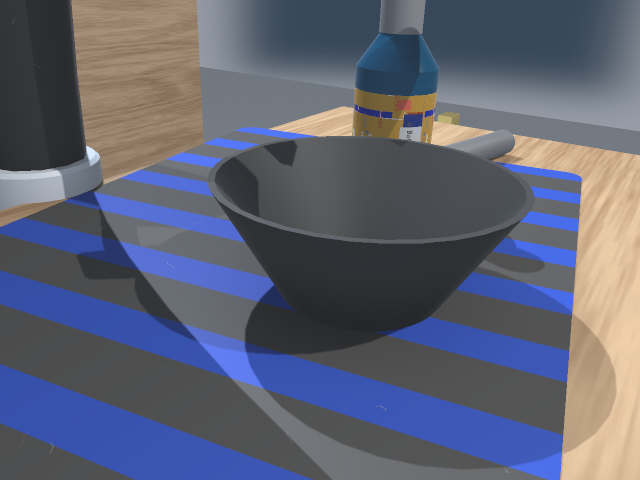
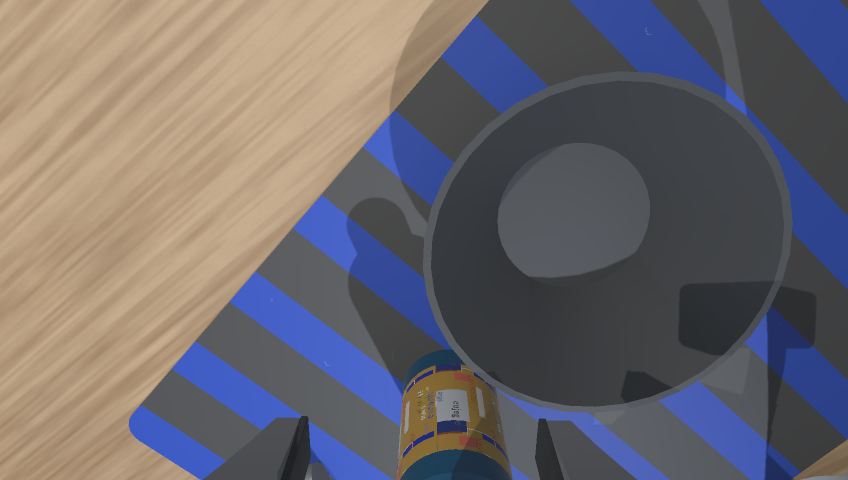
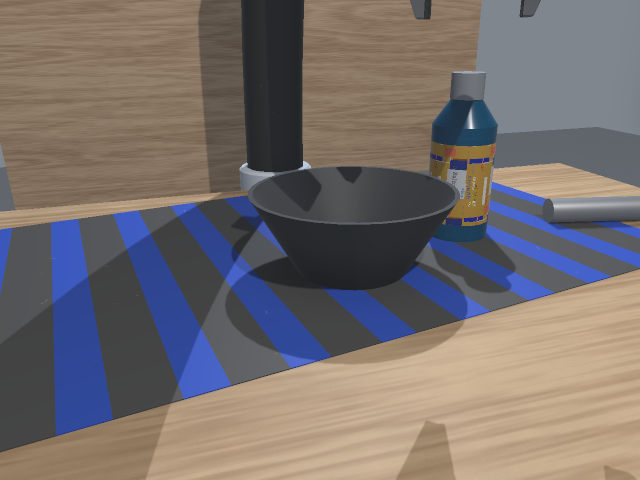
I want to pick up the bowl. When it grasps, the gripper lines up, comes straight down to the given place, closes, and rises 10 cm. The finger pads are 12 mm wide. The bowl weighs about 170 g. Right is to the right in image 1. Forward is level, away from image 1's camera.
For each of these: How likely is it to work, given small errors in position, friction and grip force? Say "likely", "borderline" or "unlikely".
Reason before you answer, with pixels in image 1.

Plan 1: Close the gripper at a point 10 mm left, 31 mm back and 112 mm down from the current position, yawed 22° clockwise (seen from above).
Open fingertips: (447, 172) and (563, 178)
Their height above the table: 68 mm
Way in: clear.
Between the pads: nothing. They close 6 mm short of it.
Answer: unlikely
